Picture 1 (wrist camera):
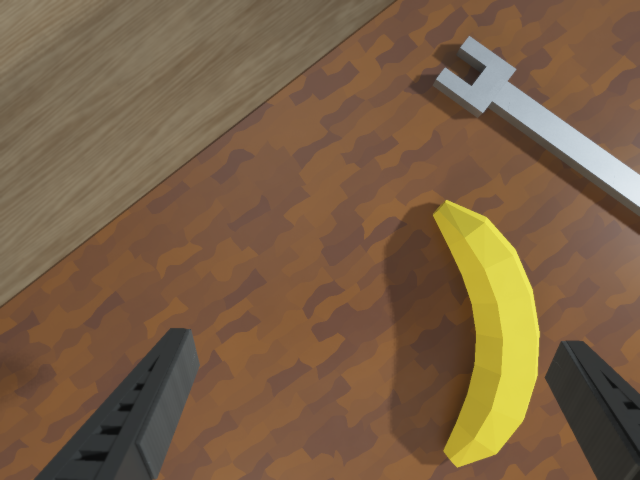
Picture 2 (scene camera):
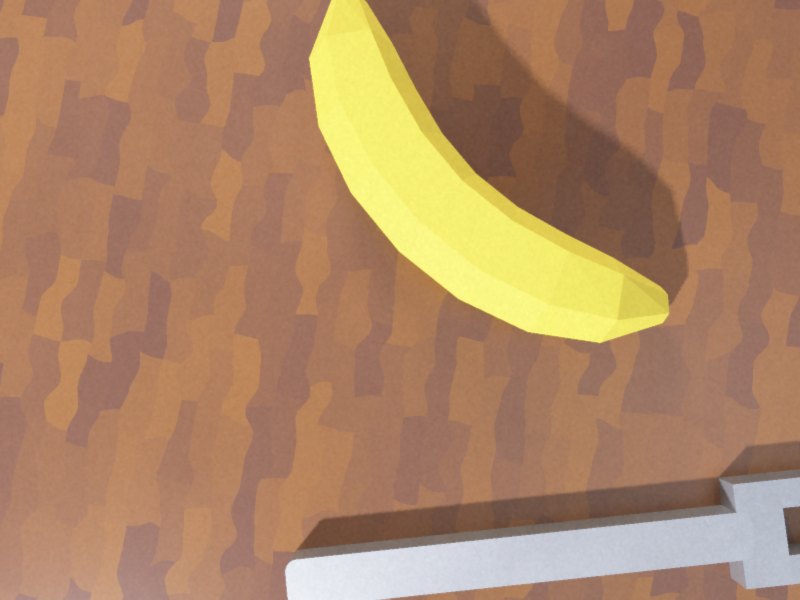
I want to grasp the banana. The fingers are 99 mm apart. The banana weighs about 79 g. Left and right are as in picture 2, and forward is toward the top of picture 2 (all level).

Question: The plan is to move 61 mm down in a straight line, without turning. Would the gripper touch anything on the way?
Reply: No.
